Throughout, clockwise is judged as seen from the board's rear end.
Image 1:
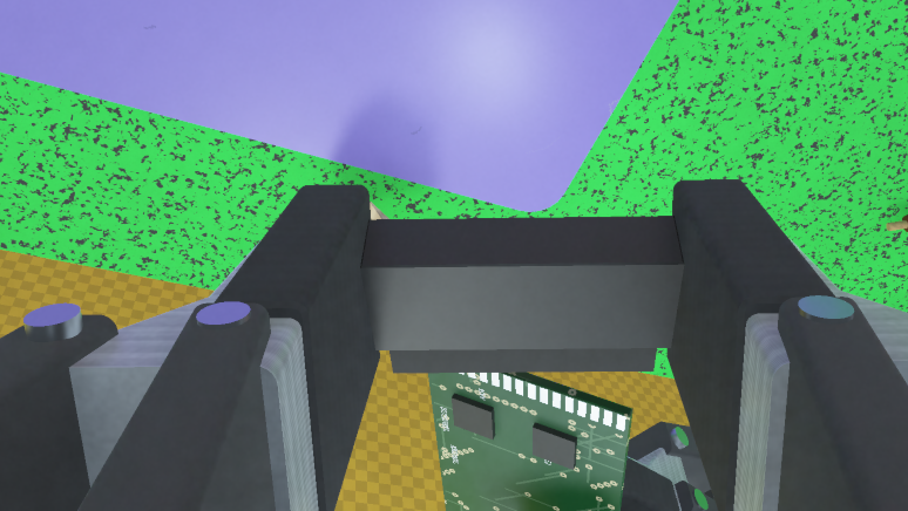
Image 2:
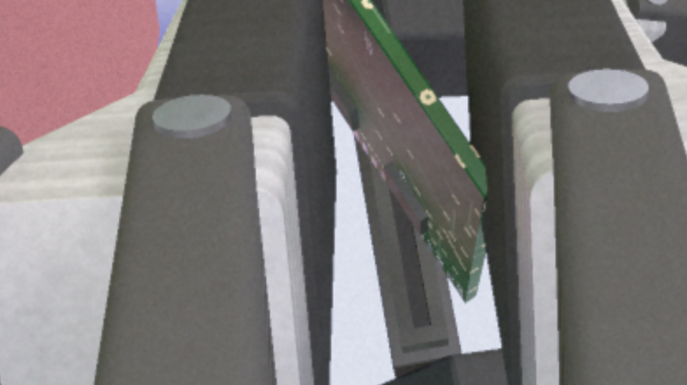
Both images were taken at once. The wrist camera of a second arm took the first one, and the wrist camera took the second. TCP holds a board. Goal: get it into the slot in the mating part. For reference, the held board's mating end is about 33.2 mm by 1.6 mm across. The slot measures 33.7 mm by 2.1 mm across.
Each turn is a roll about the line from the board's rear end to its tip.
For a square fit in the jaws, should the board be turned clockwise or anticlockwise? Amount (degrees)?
30 degrees clockwise
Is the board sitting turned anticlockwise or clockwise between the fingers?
anticlockwise
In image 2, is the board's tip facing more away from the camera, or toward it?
away
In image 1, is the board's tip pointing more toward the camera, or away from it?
toward
